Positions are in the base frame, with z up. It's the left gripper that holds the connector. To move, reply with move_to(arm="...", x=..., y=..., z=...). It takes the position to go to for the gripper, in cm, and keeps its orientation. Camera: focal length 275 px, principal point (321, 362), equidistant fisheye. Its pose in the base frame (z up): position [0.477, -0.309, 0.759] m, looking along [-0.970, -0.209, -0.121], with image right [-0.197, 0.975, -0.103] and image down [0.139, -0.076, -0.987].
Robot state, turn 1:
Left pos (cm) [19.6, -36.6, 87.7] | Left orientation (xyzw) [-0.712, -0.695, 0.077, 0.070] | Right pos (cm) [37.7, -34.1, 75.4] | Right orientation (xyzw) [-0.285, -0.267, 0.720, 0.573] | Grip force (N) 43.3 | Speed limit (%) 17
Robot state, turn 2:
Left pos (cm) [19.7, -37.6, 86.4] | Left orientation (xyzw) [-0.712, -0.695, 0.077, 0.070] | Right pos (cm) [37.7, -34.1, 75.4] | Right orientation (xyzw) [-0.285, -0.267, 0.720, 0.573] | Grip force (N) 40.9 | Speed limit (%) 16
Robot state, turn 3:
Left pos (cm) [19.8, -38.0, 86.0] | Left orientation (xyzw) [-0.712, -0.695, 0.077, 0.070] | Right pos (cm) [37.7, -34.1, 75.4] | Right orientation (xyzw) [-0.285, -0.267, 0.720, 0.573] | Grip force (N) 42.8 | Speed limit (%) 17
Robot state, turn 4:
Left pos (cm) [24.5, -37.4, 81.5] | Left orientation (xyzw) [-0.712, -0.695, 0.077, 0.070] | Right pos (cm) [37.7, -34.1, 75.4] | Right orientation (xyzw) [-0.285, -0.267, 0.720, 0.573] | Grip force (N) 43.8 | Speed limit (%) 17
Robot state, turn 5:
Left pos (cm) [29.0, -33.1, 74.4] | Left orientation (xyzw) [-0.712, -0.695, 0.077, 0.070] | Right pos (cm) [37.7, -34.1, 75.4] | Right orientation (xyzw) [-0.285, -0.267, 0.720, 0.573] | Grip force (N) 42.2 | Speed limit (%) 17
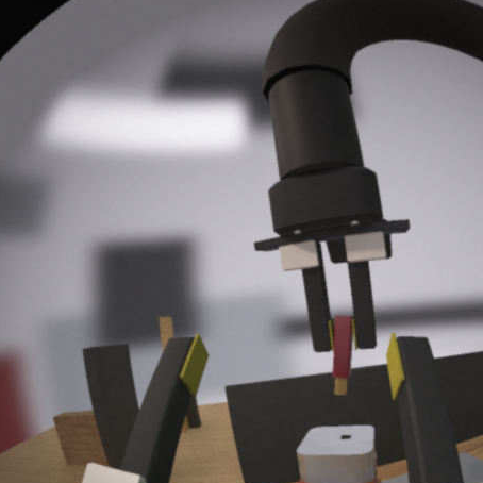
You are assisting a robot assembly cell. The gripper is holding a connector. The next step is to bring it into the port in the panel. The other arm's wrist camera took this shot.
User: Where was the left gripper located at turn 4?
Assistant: [24.5, -37.4, 81.5]
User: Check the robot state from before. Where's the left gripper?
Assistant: [29.0, -33.1, 74.4]
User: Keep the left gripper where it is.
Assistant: move_to(arm="left", x=29.0, y=-33.1, z=74.4)
